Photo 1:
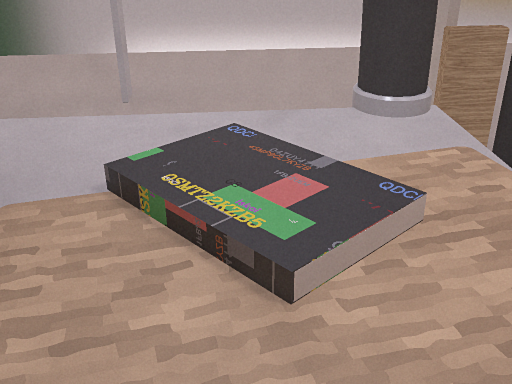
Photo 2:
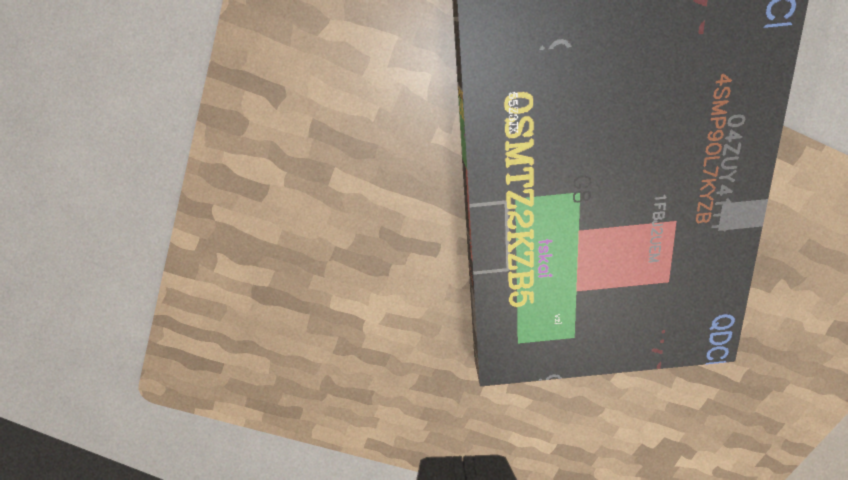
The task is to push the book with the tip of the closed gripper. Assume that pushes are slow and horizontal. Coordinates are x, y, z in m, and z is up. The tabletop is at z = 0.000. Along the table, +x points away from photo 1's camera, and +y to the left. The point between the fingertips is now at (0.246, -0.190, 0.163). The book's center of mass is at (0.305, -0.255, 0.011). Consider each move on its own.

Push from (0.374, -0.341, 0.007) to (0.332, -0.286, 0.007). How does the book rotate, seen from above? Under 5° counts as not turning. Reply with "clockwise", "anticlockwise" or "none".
none

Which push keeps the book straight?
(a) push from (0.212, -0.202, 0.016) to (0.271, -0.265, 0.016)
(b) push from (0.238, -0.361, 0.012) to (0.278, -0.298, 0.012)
(b)

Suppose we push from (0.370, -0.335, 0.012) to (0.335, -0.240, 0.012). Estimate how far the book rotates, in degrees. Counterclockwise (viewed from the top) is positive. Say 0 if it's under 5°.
25

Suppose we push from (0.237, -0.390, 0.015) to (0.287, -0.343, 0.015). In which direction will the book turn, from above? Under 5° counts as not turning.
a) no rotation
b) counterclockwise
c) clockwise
b

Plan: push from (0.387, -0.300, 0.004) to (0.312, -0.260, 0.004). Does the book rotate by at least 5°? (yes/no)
no

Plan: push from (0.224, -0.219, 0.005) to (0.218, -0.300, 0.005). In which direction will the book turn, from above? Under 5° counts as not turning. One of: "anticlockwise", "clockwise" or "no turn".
anticlockwise

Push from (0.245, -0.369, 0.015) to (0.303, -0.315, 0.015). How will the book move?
It slides, and turns counterclockwise by about 10° (seen from above).

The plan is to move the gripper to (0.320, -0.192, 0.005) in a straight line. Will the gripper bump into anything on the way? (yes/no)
yes

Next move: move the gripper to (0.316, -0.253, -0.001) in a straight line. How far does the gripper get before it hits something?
About 0.162 m

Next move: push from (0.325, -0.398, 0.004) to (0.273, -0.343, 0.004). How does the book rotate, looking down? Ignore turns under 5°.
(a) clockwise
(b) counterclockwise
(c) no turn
a

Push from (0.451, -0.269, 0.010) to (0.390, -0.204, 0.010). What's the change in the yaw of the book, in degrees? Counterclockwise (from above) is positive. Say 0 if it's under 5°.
20

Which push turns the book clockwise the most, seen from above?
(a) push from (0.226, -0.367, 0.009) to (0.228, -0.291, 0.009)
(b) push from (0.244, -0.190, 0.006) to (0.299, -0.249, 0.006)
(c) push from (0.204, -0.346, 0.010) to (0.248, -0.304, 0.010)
(a)
